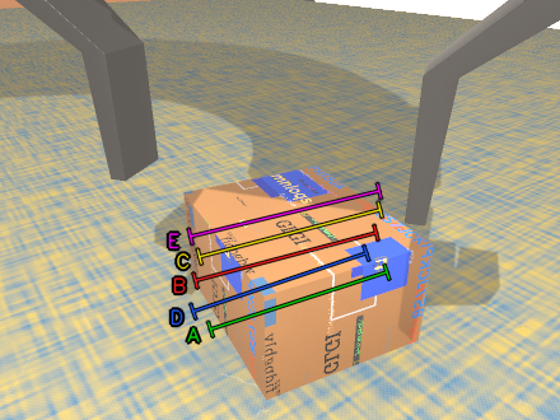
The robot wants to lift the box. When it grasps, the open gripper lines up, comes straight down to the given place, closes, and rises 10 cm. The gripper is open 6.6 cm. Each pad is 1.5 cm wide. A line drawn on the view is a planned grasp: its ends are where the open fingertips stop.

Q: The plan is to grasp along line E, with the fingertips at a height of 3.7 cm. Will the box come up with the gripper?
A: No.
